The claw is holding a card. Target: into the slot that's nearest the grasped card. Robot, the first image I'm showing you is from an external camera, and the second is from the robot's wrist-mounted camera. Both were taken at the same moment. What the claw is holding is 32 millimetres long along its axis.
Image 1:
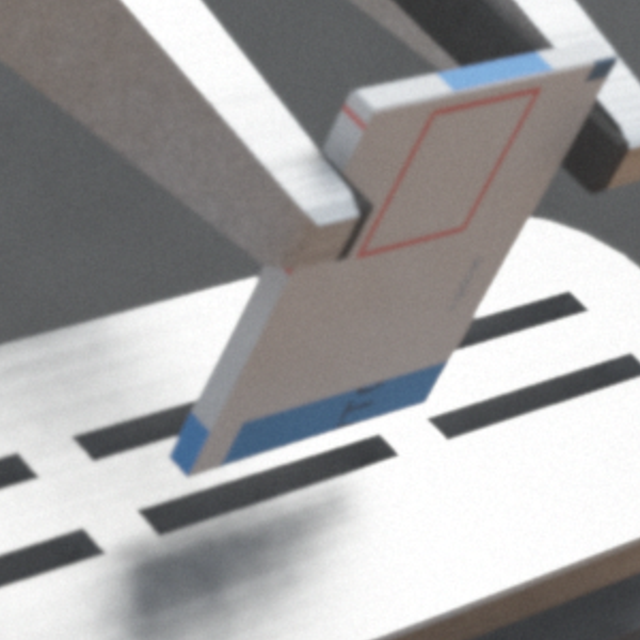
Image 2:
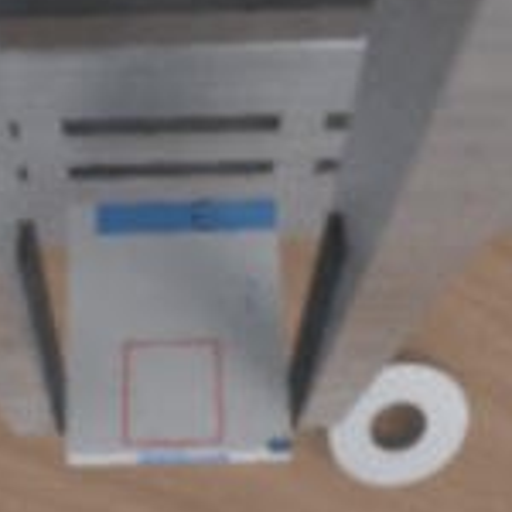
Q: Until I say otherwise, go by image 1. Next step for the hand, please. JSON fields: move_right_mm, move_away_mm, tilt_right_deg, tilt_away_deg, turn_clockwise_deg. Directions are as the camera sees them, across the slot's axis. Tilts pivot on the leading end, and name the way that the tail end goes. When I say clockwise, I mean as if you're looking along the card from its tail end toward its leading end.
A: {"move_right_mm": 0.0, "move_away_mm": 0.0, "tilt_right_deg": 0, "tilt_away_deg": 0, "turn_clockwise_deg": 0}
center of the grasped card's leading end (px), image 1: [300, 431]
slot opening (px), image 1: [273, 482]
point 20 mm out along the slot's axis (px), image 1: [384, 270]
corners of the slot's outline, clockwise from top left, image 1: [135, 510], [379, 432], [402, 456], [159, 536]
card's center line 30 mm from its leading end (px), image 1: [478, 96]
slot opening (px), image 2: [171, 169]
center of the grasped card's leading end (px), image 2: [171, 205]
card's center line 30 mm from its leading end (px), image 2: [178, 441]
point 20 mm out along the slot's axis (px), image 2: [174, 318]
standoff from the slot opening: 5.0 mm
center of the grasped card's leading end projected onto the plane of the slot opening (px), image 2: [170, 169]
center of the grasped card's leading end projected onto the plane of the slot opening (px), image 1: [273, 482]
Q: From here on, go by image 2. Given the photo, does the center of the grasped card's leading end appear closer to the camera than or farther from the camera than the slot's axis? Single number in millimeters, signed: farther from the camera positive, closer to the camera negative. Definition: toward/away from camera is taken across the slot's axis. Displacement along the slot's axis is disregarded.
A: 0.0
